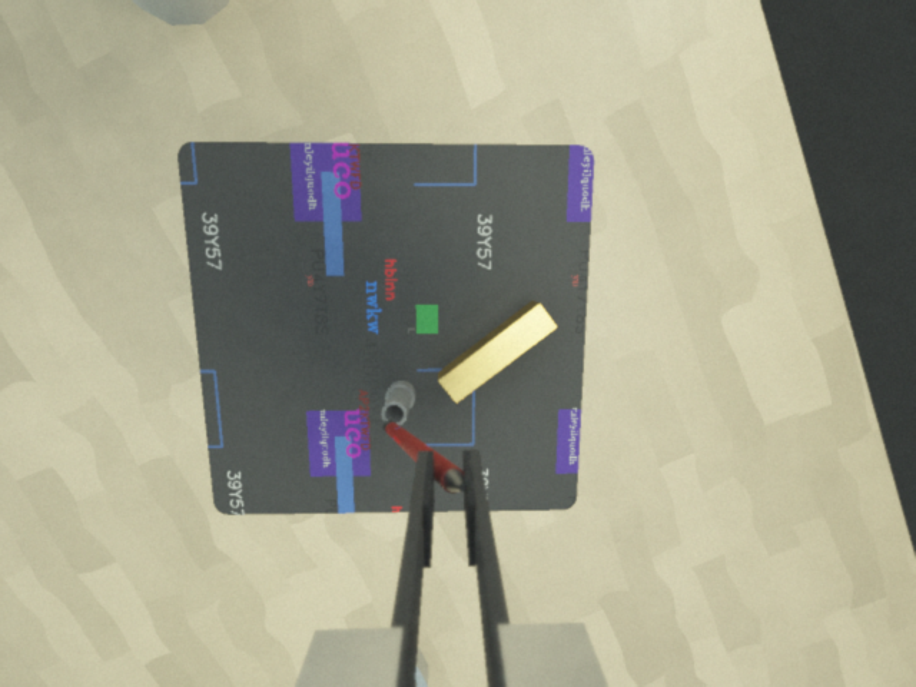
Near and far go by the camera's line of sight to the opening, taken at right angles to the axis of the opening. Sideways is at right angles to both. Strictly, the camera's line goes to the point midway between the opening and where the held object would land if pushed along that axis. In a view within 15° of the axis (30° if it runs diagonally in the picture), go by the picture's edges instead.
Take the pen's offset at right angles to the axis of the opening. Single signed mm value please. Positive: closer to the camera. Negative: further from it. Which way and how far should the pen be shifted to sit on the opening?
7
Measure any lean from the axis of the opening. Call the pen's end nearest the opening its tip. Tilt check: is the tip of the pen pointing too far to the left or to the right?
left
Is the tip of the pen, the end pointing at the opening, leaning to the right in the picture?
No
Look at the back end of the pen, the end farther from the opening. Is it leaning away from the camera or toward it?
Toward it
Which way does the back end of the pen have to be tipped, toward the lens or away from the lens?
Away from the lens
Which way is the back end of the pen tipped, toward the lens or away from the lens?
Toward the lens
